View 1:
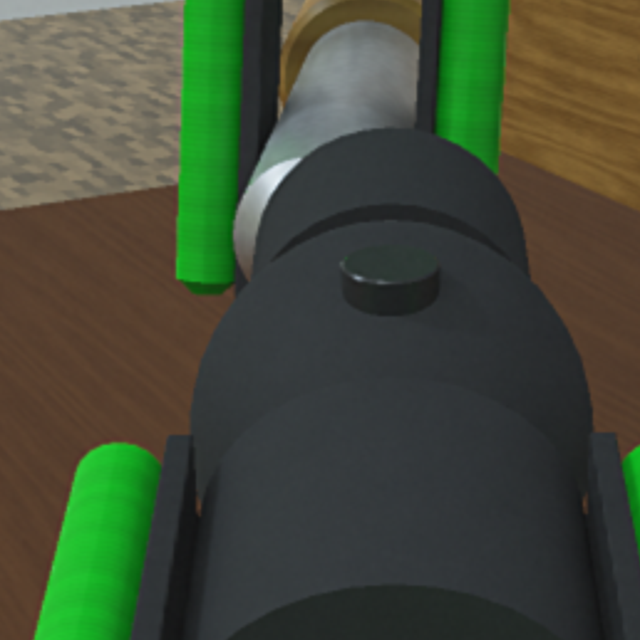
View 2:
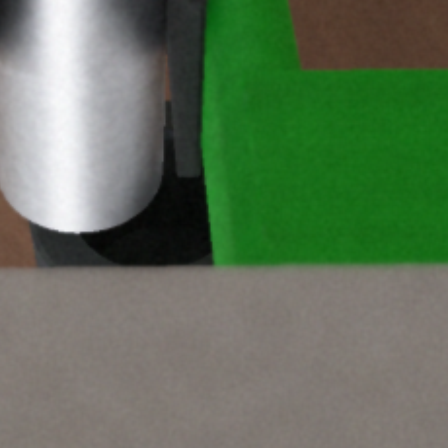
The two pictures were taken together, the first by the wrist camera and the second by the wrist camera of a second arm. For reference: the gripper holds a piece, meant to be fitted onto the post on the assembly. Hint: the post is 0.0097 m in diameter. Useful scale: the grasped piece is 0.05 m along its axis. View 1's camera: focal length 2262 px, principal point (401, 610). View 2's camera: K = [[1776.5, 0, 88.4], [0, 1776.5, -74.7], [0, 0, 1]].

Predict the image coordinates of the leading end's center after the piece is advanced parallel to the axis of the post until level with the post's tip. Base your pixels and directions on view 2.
(156, 187)
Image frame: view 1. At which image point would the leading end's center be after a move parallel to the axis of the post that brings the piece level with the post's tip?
(391, 250)
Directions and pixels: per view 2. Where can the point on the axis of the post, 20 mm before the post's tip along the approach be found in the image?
(83, 384)
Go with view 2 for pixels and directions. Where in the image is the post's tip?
(80, 186)
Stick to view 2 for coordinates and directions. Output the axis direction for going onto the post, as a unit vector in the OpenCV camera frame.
[-0.01, -0.76, -0.65]
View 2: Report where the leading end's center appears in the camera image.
(155, 197)
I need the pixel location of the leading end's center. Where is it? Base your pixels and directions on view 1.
(390, 255)
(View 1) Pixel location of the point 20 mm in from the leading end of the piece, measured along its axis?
(391, 410)
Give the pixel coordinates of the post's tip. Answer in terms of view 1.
(313, 247)
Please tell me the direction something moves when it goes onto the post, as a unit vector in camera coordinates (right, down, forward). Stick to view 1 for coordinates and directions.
[0.07, -0.45, 0.89]
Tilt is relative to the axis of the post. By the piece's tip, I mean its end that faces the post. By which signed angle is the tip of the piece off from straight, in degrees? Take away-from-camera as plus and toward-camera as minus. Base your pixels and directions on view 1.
-3°
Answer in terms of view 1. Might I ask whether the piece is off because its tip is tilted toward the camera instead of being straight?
Yes
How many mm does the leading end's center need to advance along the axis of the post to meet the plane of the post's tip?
1 mm
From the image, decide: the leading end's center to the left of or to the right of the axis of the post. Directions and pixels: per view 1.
right
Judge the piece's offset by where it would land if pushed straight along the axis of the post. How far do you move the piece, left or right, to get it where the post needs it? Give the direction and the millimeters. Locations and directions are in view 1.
4 mm left
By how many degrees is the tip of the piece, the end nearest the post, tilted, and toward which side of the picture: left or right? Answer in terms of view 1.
5° to the left
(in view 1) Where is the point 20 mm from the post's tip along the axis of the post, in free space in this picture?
(272, 371)
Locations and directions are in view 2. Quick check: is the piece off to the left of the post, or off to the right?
It's off to the right.
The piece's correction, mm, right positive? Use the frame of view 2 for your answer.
-5 mm
